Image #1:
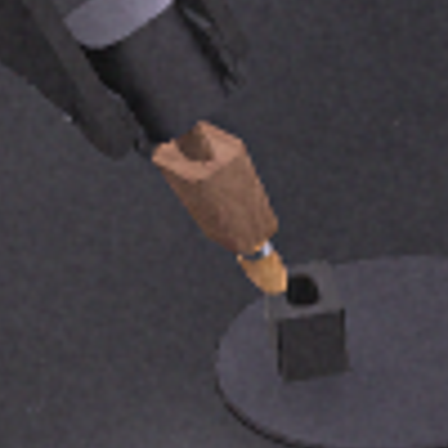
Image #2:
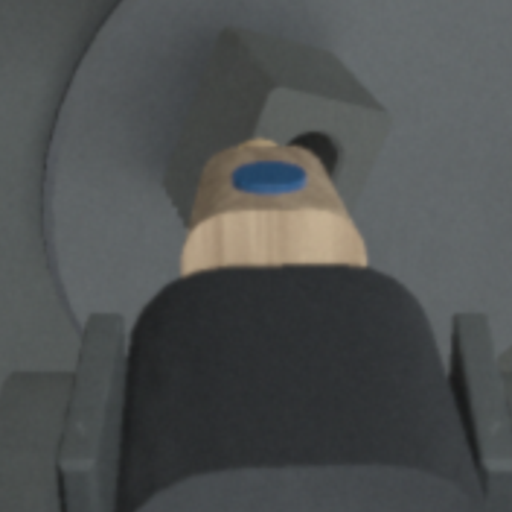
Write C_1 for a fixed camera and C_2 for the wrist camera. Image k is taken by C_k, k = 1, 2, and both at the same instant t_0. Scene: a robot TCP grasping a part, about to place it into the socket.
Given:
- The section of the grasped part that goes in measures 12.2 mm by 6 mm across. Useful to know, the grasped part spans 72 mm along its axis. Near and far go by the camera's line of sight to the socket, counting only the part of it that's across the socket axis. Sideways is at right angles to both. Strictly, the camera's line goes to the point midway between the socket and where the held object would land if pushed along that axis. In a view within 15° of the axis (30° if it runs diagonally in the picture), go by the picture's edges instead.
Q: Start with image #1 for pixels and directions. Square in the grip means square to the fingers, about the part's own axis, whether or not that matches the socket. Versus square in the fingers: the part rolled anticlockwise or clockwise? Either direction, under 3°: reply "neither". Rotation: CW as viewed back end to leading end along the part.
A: neither
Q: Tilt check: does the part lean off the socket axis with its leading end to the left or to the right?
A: right
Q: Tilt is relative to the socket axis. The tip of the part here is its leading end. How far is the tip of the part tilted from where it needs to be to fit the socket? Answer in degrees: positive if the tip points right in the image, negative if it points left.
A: +20°
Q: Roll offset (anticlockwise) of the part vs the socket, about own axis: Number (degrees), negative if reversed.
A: 21
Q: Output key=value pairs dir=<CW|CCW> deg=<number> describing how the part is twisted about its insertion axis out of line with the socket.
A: dir=CCW deg=21
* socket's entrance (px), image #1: (301, 290)
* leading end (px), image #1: (272, 284)
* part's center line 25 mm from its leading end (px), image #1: (221, 194)
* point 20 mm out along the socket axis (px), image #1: (292, 210)
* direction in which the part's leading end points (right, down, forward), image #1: [0.35, 0.71, 0.61]
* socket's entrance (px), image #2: (298, 189)
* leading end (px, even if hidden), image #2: (258, 186)
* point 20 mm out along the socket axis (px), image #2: (372, 289)
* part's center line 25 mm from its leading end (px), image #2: (268, 290)
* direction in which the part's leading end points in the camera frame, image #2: [-0.06, -0.39, 0.92]
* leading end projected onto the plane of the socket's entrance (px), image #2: (250, 175)
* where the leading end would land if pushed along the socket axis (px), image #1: (274, 293)
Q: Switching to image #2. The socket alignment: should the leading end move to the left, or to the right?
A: right
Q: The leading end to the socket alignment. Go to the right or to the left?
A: right
